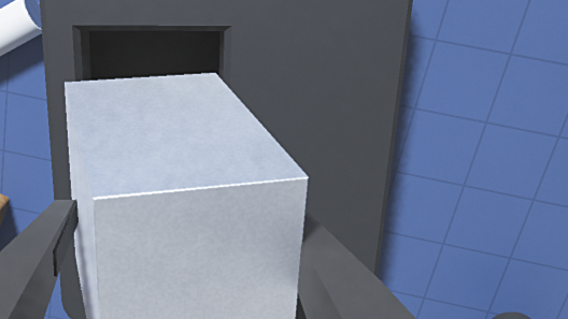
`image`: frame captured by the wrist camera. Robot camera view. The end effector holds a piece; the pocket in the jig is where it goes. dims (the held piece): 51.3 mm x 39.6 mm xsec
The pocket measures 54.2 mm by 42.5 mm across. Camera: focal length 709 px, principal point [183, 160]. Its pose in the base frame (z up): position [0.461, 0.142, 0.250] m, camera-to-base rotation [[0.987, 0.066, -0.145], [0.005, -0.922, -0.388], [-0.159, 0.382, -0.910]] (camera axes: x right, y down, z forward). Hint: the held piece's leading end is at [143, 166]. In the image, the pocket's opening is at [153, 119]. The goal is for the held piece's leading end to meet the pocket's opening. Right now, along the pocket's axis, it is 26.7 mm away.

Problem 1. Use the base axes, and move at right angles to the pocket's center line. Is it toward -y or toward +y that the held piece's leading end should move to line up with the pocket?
+y
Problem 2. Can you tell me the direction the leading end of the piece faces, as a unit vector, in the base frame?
[-0.38, 0.03, -0.93]
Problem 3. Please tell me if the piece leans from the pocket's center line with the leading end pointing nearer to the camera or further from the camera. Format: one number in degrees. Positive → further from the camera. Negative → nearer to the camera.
0
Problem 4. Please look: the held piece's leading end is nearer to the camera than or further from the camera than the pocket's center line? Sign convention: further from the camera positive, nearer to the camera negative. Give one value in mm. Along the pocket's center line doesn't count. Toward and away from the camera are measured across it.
4
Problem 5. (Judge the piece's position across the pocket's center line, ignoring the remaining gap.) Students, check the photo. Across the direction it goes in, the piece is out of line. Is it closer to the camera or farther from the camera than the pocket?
Farther
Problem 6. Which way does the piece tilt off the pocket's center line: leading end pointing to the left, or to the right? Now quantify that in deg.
13° left
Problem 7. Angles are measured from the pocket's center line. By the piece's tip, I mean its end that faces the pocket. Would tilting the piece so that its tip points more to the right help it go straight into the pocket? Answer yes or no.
yes
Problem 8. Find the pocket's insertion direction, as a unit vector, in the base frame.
[-0.17, 0.00, -0.99]
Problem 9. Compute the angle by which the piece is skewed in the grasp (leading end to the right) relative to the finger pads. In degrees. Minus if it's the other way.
-12
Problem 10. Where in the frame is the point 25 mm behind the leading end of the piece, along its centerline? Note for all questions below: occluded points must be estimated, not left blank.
[160, 209]
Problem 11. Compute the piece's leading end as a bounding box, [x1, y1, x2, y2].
[64, 72, 215, 254]
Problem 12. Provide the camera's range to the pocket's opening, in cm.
21.8 cm
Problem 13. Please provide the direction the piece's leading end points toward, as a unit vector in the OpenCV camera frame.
[-0.22, -0.41, 0.89]
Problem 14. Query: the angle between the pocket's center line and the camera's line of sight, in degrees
20
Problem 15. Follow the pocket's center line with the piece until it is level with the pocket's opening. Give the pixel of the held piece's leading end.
[146, 132]
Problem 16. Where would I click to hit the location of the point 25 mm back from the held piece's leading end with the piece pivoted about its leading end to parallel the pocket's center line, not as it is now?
[138, 207]
